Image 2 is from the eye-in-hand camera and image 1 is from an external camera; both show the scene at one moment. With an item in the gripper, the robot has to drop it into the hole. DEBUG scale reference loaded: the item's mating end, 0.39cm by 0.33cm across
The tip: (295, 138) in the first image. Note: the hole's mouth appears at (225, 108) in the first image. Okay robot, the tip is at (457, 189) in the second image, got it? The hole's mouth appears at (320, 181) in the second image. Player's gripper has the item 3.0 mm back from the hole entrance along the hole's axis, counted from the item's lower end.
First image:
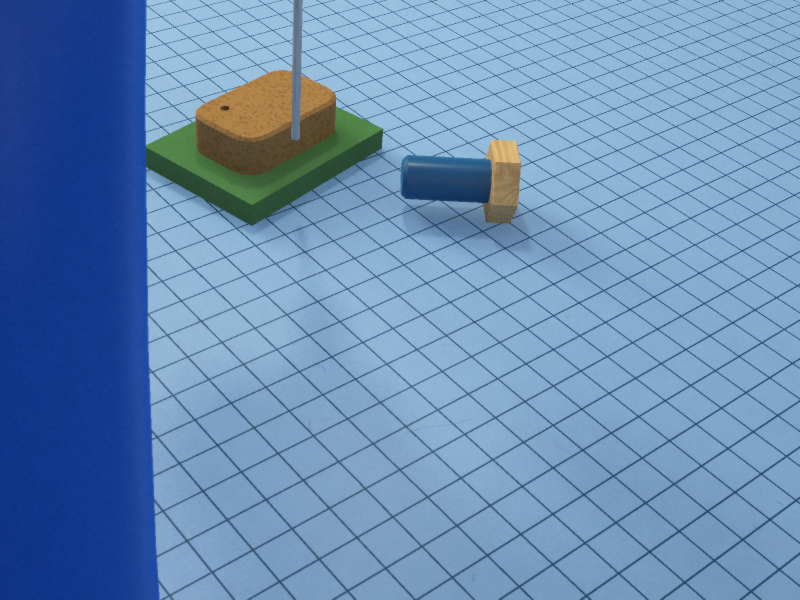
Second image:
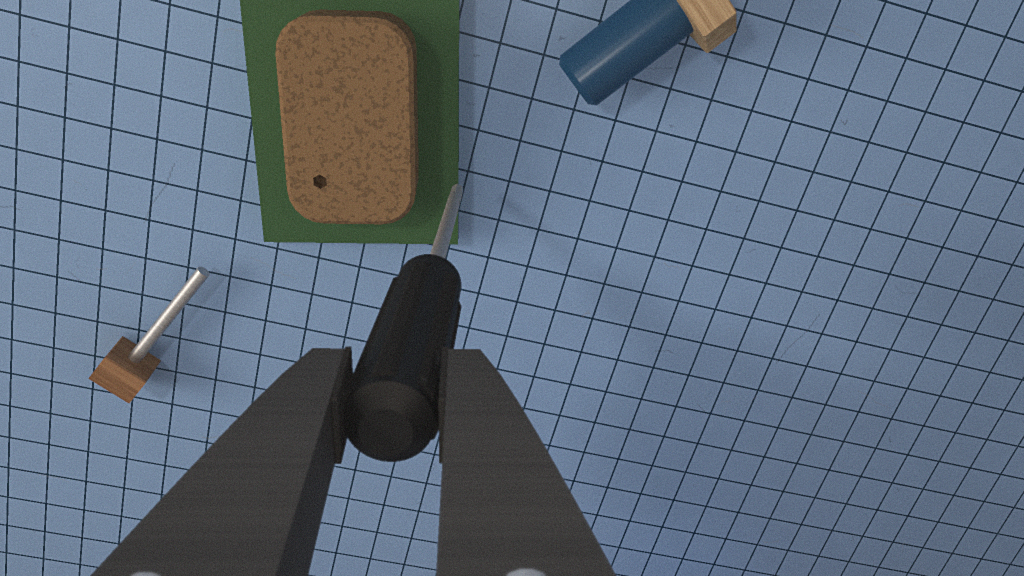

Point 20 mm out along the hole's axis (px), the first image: (224, 68)
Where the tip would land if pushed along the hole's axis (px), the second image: (457, 186)
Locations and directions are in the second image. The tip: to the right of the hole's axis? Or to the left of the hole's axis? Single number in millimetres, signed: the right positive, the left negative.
41.7
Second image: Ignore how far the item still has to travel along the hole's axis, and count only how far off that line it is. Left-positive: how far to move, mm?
41.7 mm
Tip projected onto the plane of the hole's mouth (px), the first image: (295, 144)
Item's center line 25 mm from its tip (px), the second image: (451, 210)
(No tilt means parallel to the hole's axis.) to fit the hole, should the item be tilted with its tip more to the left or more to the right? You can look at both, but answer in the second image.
left
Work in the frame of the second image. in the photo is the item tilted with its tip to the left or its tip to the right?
right
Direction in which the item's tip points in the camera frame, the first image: [-0.07, 0.82, 0.56]
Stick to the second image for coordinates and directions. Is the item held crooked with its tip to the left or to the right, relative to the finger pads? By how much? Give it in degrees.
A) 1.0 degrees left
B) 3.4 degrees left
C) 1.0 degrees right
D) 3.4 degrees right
D
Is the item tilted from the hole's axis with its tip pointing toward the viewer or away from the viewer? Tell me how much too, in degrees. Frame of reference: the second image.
2.0 degrees away
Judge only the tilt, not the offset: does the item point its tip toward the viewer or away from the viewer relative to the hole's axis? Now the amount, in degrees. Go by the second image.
2.0 degrees away
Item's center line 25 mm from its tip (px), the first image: (296, 85)
